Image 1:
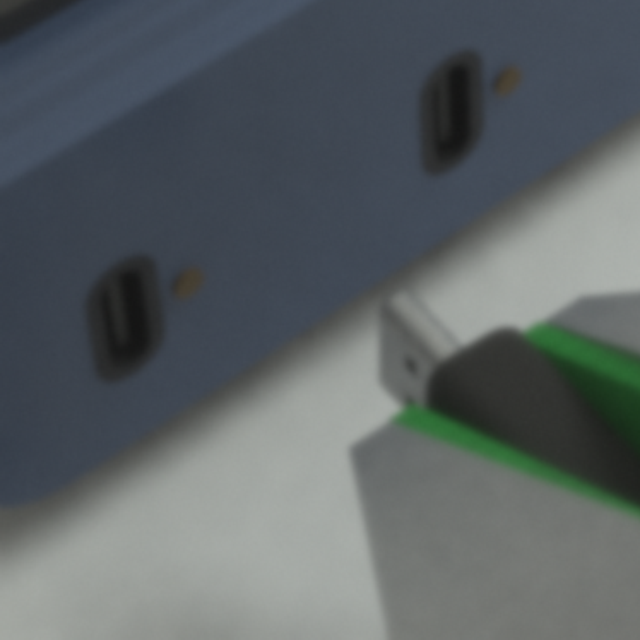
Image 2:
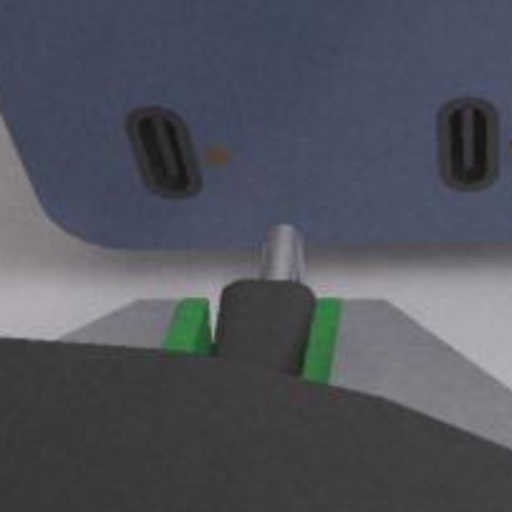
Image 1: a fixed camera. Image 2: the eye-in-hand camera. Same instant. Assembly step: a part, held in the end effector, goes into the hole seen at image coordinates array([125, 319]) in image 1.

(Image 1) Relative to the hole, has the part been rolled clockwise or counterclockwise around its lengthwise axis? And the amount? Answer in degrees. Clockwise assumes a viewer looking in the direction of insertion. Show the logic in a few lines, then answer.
Across its tip, its midline runs from [376, 347] to [412, 326]
Matched to the hole, that would run from [376, 348] to [412, 326]
So it's rolled about 2° clockwise
=> 2° clockwise
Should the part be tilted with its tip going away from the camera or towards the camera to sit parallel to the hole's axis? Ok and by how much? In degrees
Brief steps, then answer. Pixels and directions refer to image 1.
Tip at [394, 337]
10 mm back along its center line: [500, 451]
If it were straight, that would be at [505, 447]
The difference has a component of 1.1 px towards the camera
At about 7.92 px/mm, that's 1.1 / 7.92 = 0.1 mm
Its back end leans asin(0.1 / 10) = 1° that way, so its tip points away from the camera
=> 1° towards
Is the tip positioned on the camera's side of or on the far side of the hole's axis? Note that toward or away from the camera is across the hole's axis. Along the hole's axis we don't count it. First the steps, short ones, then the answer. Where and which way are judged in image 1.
Image 1: tip at [394, 337], hole at [125, 319]
Image 2: tip at [287, 259], hole at [164, 154]
Let g be the gap along the axis, d the offset away from image 1's camera, and s the offset to the right in image 1
s ≈ 10.1 mm
In image 1 it looks 11.2 mm out along the axis: 0.85 g + 0.53 d - 0.02 s = 11.2
In image 2 it looks 9.8 mm across the axis (right is positive): 0.63 d + 0.78 s = 9.8
Solving: g = 11.5 mm, d = 3.1 mm
=> far side
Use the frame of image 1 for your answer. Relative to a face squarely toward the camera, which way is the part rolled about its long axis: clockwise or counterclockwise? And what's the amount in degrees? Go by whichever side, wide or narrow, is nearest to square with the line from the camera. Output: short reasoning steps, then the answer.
Across its tip, its midline runs from [376, 347] to [412, 326]
Square to the camera, that would run from [378, 352] to [410, 322]
So it's rolled about 24° clockwise
=> 24° clockwise
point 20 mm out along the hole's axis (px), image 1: [340, 543]
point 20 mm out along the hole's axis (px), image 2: [132, 366]
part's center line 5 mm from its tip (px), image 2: [280, 314]
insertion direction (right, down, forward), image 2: [0.00, -0.83, 0.56]
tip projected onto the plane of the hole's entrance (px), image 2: [296, 144]
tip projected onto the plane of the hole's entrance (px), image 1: [273, 217]
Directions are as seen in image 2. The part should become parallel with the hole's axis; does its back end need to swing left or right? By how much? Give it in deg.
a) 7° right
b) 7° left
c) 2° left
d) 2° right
d
